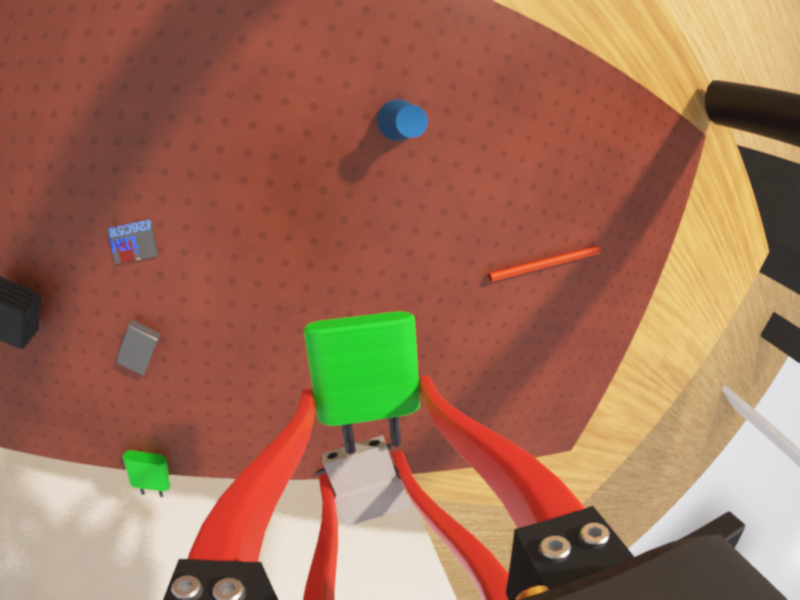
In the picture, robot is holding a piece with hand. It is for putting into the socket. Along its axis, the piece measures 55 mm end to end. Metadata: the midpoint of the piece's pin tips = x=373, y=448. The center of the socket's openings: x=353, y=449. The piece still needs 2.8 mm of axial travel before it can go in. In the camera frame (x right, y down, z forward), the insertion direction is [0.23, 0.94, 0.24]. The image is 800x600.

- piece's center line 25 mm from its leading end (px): x=367, y=395
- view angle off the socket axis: 57°
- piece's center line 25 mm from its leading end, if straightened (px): x=356, y=397
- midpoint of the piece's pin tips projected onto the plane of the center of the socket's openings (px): x=375, y=453
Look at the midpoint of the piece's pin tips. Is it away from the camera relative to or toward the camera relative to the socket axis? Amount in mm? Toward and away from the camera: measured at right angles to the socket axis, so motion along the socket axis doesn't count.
8 mm toward
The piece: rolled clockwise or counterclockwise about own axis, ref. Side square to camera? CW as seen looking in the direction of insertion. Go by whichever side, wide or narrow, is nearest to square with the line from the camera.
counterclockwise
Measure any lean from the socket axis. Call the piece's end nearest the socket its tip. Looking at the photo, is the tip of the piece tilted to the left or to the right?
To the left.
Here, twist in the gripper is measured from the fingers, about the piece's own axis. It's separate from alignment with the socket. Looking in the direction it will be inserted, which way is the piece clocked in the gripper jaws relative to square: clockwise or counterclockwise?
Counterclockwise
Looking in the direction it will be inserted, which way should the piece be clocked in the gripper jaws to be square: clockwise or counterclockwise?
Clockwise
